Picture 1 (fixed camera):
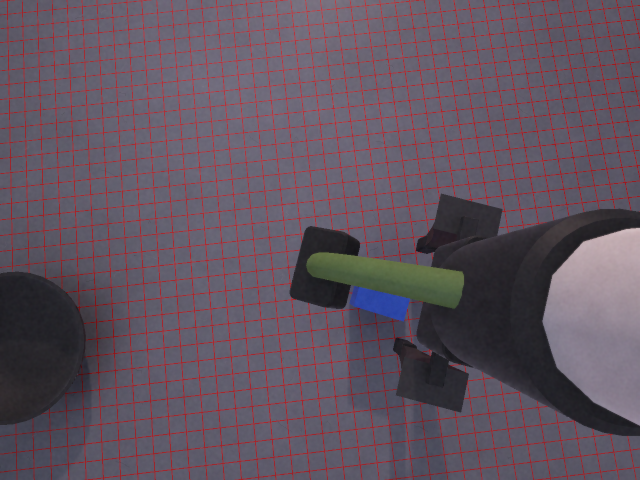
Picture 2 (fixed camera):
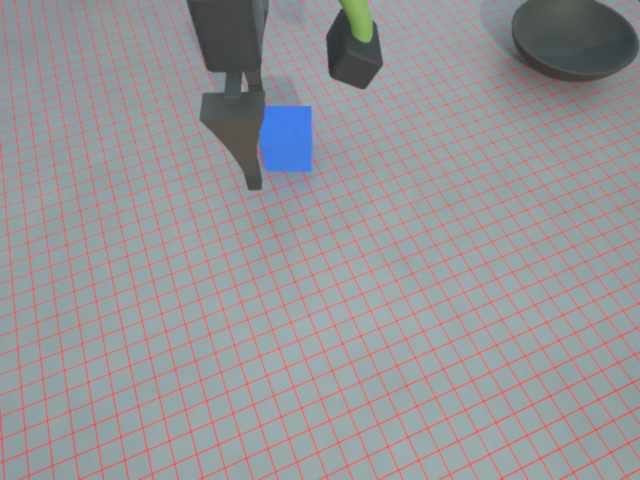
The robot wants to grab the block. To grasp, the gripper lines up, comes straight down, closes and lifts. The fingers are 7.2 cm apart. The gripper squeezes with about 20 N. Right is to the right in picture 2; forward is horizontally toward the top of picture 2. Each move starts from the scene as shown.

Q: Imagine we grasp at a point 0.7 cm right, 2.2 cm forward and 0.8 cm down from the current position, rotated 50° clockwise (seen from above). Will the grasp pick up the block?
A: No

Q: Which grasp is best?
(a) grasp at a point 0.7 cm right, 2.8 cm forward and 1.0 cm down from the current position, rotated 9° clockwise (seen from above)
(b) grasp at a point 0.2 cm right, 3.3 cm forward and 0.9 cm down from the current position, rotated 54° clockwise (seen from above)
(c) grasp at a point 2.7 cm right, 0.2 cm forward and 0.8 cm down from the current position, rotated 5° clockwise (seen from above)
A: (c)

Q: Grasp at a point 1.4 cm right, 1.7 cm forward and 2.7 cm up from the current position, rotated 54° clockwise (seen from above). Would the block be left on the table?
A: Yes.

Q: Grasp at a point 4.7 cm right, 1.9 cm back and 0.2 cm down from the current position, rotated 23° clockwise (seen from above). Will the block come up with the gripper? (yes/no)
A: no

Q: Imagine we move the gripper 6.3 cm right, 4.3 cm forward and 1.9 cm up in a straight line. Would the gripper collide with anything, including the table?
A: Yes.

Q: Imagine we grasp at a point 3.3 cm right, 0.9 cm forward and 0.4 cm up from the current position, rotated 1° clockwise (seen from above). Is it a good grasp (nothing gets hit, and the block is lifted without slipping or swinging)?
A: Yes.
